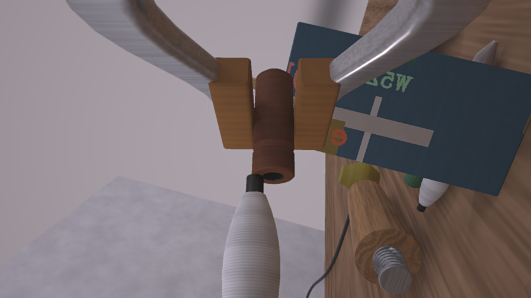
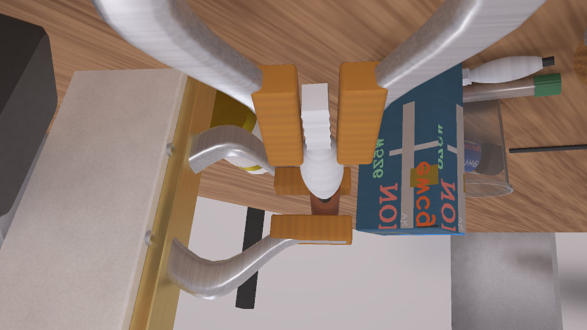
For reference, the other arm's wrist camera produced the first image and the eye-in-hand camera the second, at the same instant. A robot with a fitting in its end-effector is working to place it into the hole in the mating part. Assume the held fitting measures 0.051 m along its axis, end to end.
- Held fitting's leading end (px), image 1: x=255, y=177
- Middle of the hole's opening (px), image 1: x=273, y=176
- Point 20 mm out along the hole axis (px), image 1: x=272, y=264
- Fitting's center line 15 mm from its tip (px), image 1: x=252, y=240
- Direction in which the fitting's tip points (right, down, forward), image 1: [0.02, -0.86, 0.50]
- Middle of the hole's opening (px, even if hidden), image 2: x=325, y=185
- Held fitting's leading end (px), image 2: x=324, y=197
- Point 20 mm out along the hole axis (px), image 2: x=325, y=155
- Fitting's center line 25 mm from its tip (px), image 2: x=321, y=159
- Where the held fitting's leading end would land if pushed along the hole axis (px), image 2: x=324, y=197
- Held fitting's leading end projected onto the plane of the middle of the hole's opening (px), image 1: x=255, y=176
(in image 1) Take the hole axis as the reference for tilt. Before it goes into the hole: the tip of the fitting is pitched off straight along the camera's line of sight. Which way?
Away from the lens
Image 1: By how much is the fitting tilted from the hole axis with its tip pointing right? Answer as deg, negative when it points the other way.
0.0
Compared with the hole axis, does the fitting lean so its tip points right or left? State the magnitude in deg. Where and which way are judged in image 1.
0.0 degrees
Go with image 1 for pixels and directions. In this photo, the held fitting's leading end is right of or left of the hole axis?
Left
